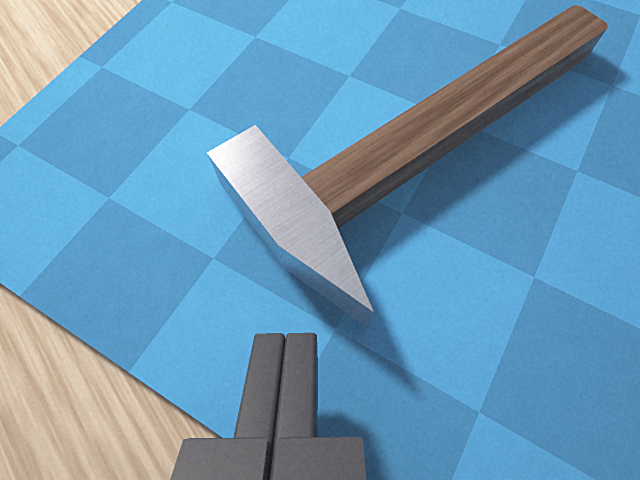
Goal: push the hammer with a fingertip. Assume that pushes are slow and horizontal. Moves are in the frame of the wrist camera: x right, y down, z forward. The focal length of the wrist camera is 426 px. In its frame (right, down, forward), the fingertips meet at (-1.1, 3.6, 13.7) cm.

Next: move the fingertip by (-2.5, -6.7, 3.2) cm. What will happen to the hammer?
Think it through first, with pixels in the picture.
The push goes from (287, 352) to (229, 162).
In the picture, it goes mostly up.
The center of mass is at (306, 201). Projected to the push's height, it's at (306, 192).
The push's line passes left of the center of mass.
Pushing up, left of the center of mass, turns it clockwise.
Answer: It slides, and turns clockwise by about 10° (seen from above).
